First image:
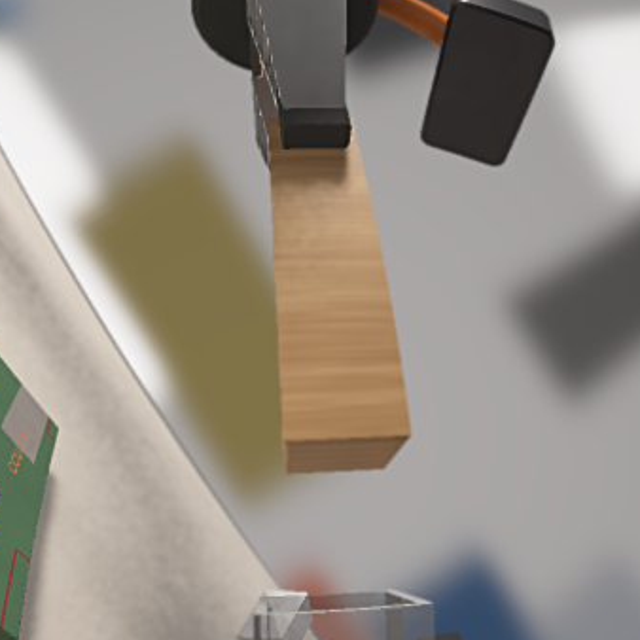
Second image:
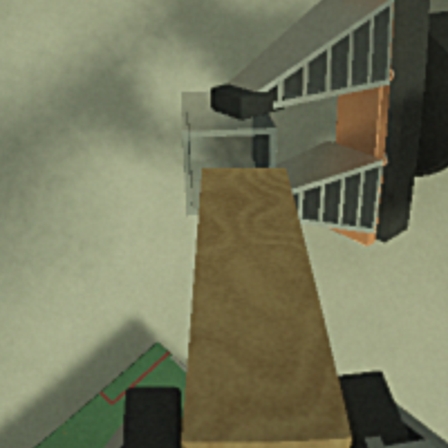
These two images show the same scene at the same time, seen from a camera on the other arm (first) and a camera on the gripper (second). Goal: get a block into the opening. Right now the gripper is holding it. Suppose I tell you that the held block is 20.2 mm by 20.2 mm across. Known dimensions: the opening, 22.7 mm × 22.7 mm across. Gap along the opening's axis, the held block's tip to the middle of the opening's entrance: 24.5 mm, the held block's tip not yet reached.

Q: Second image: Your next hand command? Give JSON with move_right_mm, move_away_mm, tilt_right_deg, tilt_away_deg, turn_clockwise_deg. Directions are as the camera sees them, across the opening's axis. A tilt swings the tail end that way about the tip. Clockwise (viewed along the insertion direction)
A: {"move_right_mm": -1.3, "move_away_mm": 1.9, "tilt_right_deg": 4, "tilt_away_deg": 1, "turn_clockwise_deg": -1}

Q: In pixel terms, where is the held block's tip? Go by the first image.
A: (341, 459)

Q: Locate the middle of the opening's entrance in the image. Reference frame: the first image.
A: (334, 601)

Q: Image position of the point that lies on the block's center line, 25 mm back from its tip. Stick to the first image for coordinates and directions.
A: (330, 333)

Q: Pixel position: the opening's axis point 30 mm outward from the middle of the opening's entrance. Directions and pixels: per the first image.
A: (327, 429)

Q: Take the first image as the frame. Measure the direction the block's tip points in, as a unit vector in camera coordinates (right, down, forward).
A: [0.04, 0.95, -0.31]

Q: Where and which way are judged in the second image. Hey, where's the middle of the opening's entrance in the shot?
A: (230, 172)

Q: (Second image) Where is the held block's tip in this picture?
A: (243, 204)

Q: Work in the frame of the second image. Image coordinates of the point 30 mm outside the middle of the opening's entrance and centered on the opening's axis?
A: (242, 222)

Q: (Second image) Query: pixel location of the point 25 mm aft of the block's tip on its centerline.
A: (247, 258)

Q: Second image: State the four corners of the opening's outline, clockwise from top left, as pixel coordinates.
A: (189, 137), (269, 134), (268, 205), (192, 209)

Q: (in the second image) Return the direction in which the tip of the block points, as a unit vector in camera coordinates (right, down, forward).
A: [0.03, -0.35, 0.94]

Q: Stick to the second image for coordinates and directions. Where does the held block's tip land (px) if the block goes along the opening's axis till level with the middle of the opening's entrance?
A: (233, 165)

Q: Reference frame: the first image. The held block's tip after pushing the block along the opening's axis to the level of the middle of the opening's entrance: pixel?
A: (348, 600)
